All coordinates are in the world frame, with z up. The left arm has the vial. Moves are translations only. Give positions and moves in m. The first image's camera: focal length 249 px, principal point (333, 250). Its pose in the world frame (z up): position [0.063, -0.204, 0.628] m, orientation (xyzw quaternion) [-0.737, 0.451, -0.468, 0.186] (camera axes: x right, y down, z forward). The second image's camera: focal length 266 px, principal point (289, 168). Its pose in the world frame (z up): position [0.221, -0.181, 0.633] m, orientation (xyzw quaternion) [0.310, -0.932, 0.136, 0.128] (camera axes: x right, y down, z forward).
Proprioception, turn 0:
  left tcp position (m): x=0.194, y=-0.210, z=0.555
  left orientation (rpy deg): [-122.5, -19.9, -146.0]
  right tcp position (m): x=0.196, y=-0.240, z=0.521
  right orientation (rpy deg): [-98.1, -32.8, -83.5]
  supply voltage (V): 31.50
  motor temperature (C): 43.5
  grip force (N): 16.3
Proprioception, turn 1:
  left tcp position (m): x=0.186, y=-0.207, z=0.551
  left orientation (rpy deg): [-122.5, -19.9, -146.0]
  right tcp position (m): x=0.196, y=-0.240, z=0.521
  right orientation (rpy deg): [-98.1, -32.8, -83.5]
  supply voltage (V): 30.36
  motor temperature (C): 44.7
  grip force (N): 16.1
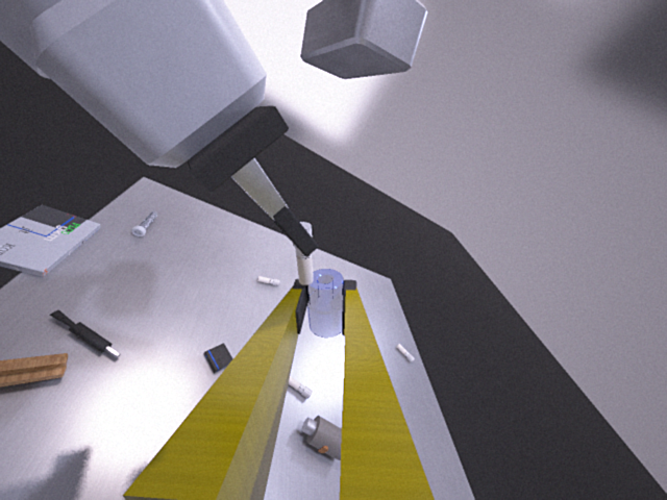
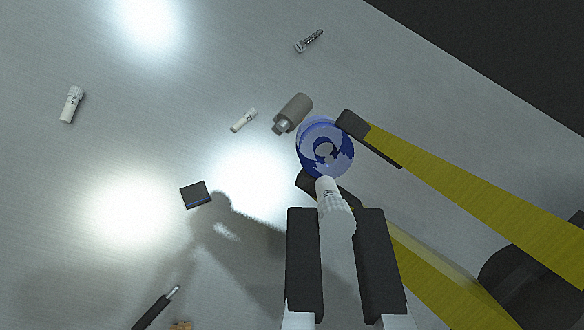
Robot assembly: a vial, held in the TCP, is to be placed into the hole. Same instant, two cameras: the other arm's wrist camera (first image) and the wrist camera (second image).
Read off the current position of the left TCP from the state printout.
x=0.186, y=-0.207, z=0.551
